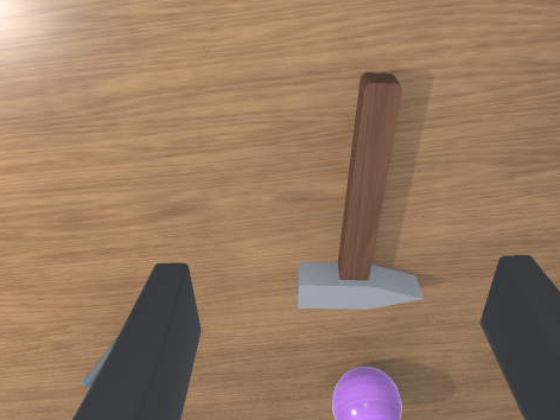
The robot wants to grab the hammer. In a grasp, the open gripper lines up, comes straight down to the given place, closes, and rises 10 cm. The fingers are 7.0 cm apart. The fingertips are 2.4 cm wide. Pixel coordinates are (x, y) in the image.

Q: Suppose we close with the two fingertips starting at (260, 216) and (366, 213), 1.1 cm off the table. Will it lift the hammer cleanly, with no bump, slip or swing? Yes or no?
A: No
